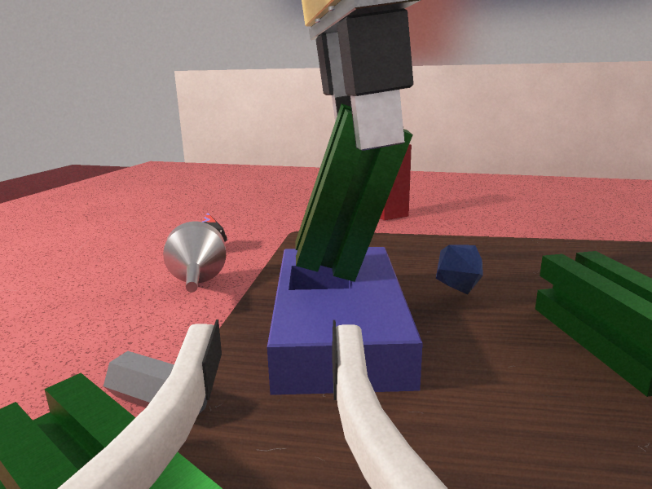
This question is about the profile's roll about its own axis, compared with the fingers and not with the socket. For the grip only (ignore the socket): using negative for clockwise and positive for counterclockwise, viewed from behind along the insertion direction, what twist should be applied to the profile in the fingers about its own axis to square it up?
4°
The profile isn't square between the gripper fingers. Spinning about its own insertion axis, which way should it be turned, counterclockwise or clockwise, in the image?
counterclockwise
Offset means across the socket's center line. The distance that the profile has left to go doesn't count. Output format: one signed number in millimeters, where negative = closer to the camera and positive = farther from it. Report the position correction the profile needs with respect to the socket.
-5.9
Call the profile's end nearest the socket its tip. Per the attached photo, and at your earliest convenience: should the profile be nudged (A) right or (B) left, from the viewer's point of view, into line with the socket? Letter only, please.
B
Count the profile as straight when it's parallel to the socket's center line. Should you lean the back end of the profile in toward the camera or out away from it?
away
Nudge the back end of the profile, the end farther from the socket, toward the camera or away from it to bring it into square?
Away from it
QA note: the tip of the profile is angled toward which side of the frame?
Left
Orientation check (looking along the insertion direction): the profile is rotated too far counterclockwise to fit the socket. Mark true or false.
True
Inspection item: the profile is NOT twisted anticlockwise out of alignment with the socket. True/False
False
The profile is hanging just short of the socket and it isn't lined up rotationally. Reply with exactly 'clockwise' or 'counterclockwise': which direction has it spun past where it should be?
counterclockwise
